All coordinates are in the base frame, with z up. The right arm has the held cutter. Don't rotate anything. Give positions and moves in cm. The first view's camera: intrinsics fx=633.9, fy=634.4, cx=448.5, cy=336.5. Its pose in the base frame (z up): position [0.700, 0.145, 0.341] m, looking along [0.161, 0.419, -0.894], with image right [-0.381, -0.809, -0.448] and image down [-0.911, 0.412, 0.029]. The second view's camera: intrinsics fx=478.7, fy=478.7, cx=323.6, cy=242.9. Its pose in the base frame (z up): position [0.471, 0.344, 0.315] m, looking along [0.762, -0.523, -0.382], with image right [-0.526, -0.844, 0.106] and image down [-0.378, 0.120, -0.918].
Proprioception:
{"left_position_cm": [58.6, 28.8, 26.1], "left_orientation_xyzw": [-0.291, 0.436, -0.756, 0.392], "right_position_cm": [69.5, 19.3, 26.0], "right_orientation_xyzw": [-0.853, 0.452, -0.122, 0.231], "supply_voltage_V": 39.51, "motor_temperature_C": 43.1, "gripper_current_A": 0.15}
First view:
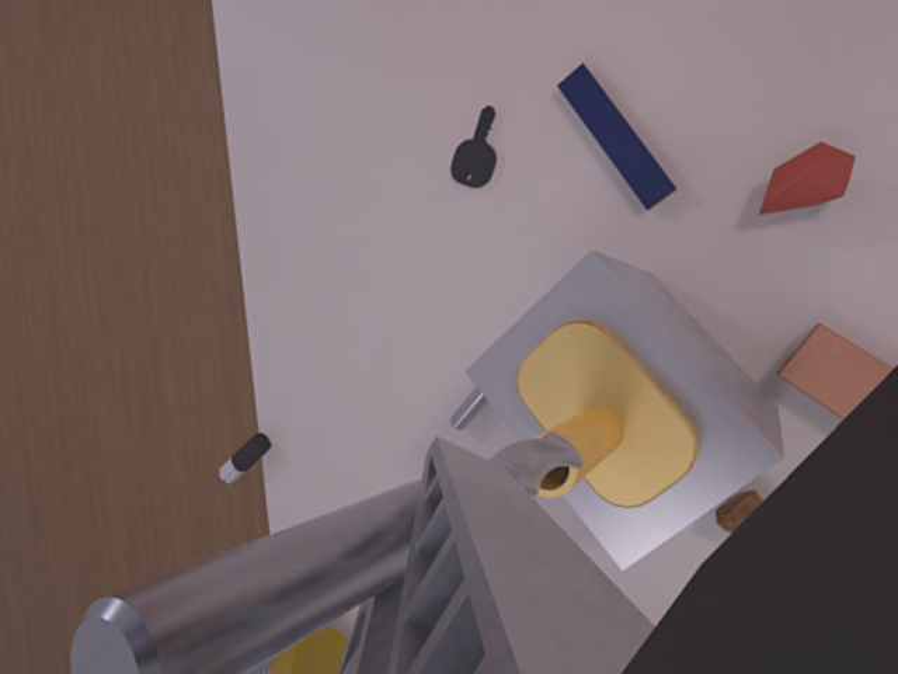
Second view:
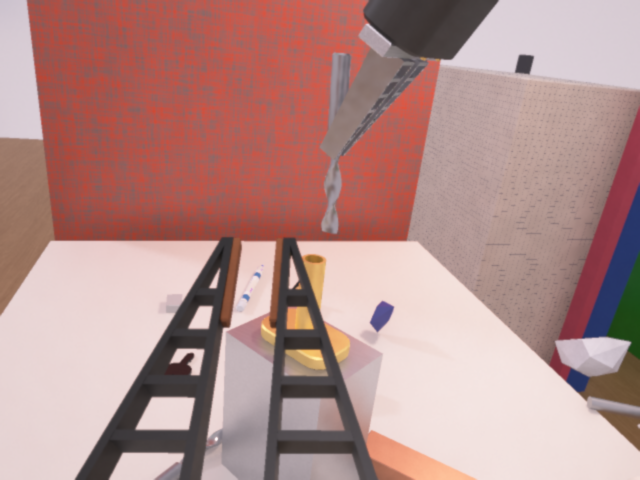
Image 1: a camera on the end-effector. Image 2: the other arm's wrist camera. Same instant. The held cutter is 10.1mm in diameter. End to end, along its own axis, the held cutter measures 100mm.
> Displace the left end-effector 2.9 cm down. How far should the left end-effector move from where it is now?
[0.0, 0.0, -2.9]
